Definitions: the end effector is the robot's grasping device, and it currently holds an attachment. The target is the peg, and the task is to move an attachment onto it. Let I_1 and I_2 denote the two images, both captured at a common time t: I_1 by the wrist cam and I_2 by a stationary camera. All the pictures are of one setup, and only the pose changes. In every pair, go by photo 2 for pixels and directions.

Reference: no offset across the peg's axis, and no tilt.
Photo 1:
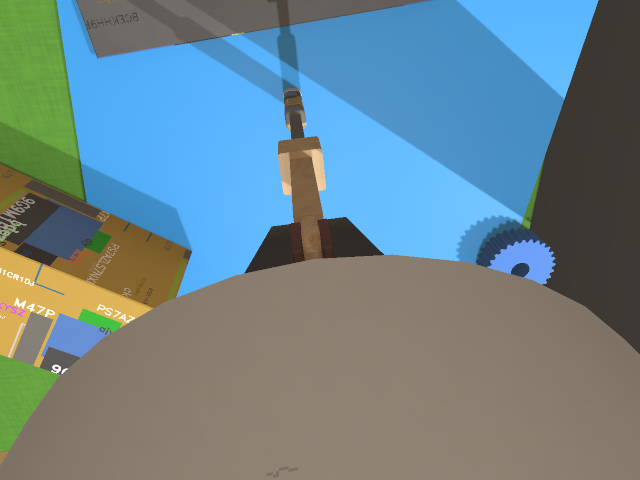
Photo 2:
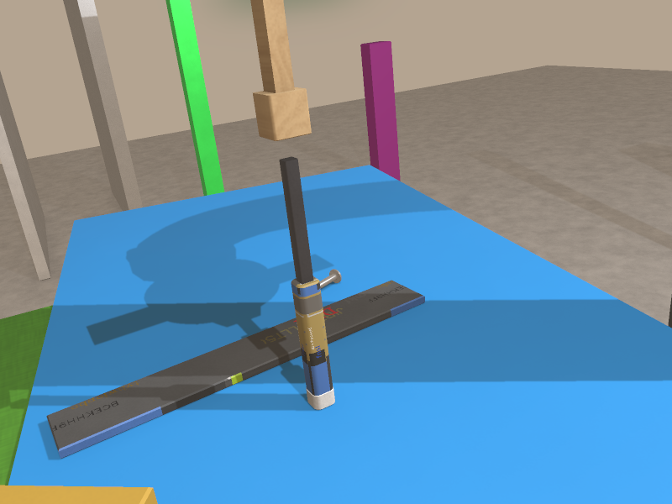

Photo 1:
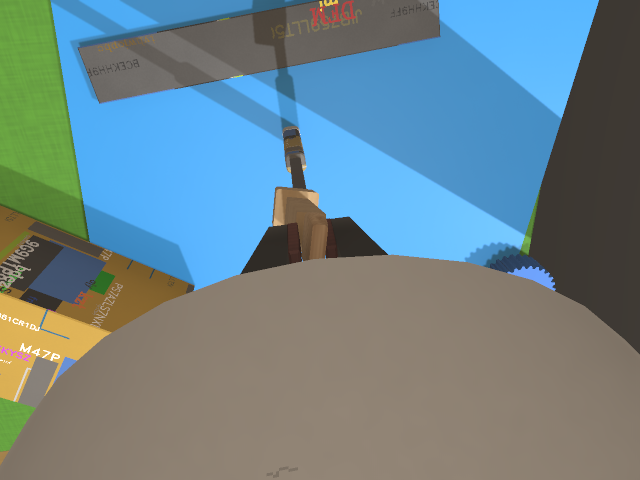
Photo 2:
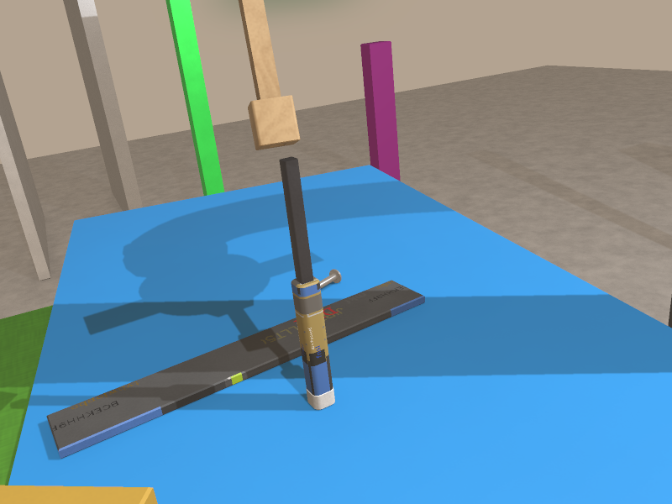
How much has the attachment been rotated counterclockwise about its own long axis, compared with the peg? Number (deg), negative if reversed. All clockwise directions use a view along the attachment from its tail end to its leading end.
-15.0
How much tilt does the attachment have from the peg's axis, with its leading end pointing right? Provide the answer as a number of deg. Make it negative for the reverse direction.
2.6
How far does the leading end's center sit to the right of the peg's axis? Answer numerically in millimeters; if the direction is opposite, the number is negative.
-3.1
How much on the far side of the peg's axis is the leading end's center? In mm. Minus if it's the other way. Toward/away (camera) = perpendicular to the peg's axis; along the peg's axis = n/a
-1.3
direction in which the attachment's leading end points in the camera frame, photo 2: [0.17, 0.98, 0.10]

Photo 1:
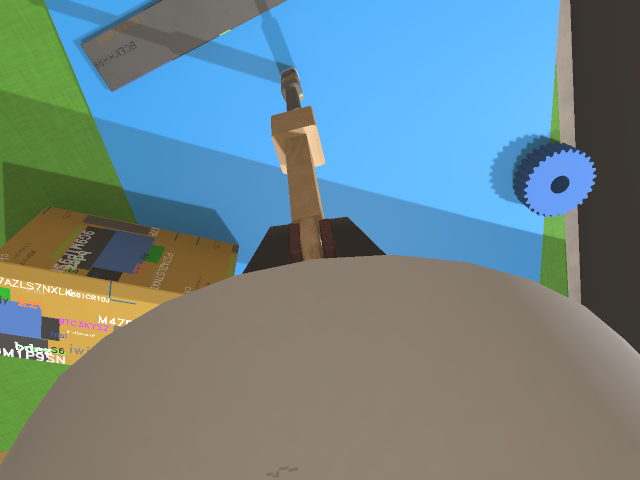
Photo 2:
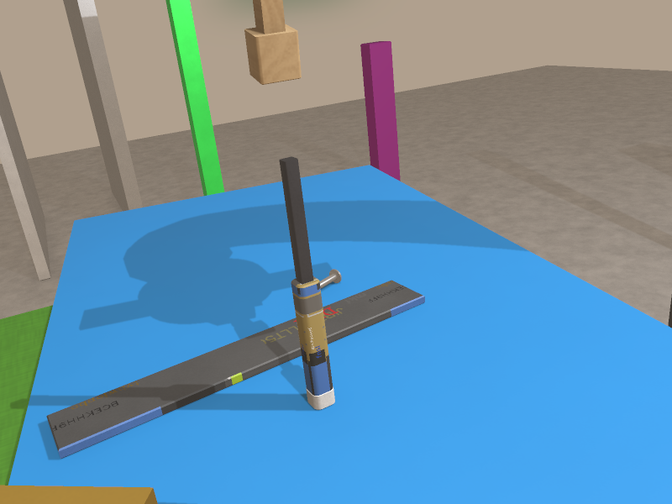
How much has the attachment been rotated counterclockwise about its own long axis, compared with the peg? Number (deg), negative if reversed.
-8.5
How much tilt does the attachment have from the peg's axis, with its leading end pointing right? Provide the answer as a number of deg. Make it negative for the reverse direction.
-1.9
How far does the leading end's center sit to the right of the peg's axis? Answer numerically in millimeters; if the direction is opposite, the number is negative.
-0.6
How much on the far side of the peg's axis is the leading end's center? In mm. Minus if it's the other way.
1.7
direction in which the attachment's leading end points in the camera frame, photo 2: [0.05, 0.85, 0.53]

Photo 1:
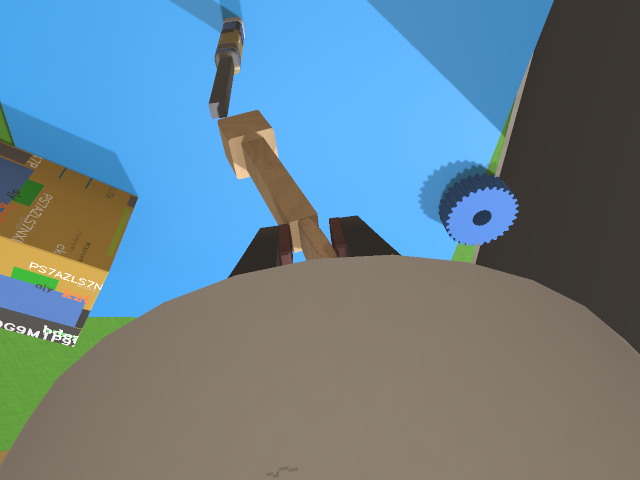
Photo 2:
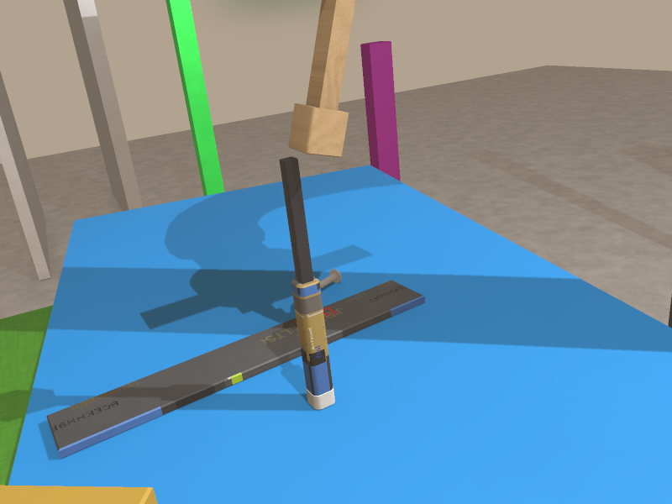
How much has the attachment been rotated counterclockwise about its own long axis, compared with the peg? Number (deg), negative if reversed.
0.0
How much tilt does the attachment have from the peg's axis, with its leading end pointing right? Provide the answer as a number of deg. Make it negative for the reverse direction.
-16.0
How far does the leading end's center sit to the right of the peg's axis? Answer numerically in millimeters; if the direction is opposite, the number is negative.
9.3
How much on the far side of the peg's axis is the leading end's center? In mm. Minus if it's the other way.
-4.5
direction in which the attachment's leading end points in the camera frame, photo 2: [-0.17, 0.95, 0.25]

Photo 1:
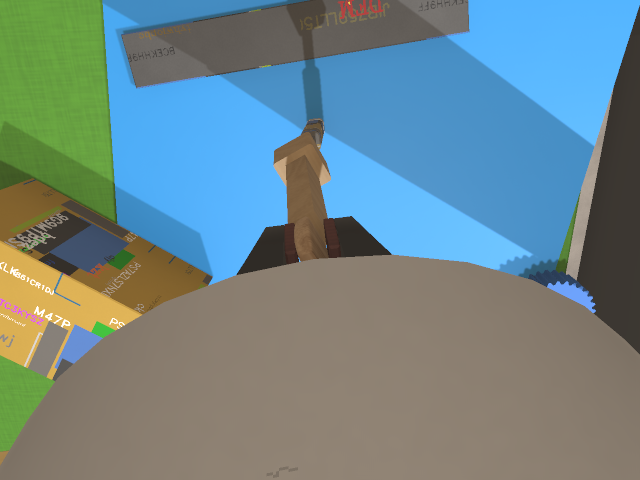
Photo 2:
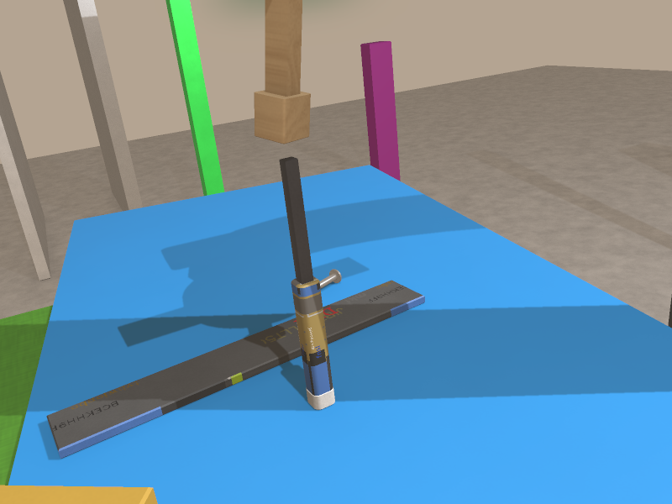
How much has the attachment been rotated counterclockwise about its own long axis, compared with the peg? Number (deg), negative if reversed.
22.6
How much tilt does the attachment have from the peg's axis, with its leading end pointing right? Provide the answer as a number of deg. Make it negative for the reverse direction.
-8.5
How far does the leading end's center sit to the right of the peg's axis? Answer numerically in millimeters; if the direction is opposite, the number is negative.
-1.1
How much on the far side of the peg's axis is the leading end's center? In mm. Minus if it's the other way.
2.7
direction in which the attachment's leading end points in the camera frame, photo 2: [-0.05, 0.90, 0.44]

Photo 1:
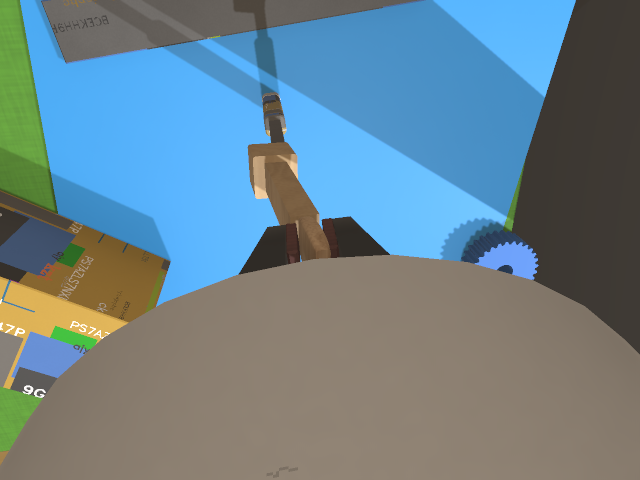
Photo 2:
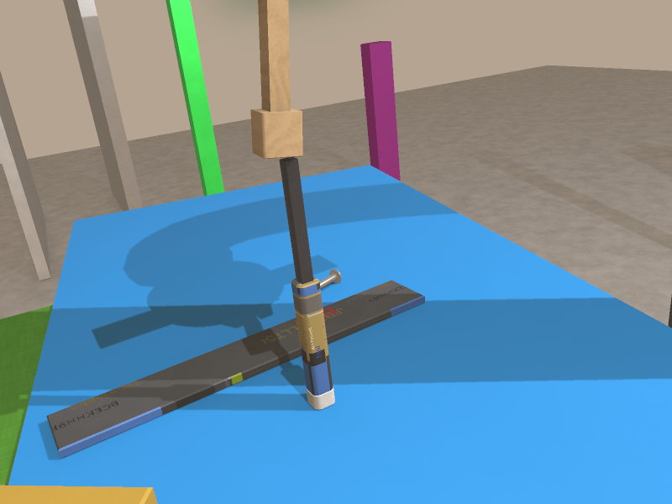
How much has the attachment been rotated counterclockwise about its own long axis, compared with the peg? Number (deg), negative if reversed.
-6.5
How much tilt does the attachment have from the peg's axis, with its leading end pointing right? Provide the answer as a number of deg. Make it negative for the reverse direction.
-6.5
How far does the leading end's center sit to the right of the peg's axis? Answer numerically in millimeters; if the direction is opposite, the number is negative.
-3.6
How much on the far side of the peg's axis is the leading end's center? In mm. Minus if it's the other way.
-2.1
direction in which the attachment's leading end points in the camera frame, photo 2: [0.00, 0.95, 0.32]
